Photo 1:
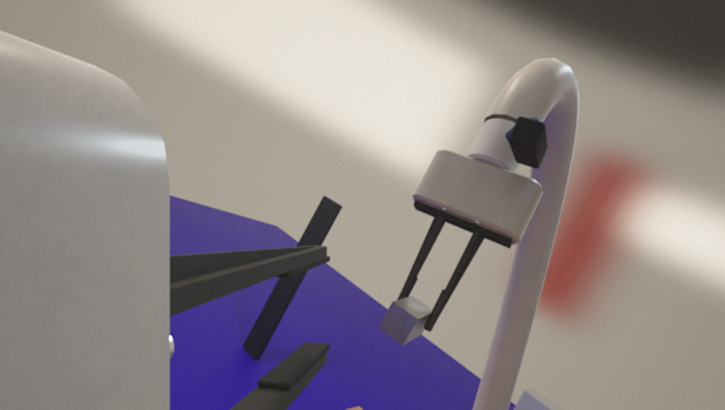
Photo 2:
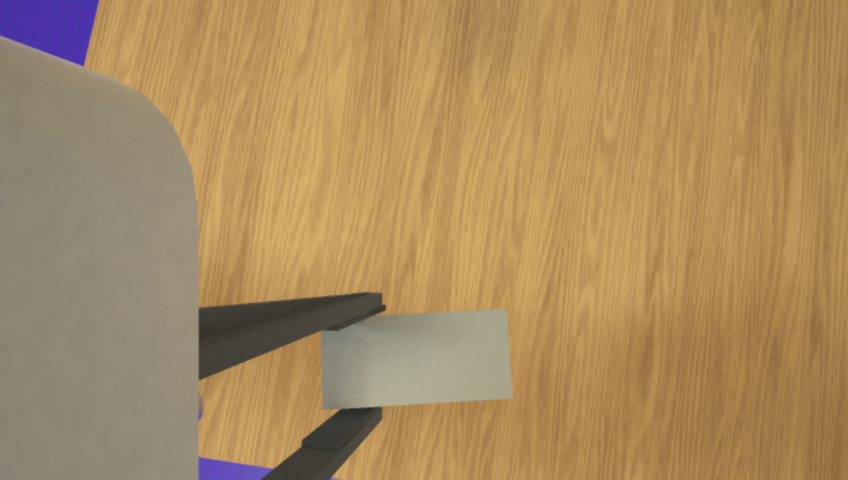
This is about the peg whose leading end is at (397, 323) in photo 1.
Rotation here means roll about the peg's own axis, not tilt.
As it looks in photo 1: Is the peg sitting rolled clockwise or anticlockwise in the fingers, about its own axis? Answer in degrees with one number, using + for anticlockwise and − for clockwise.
-8
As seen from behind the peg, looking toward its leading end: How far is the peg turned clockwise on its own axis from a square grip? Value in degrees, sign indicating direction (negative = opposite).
-8
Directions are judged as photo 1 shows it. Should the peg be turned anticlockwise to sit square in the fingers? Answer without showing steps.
Yes
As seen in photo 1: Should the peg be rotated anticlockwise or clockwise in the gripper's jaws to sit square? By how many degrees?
8° anticlockwise
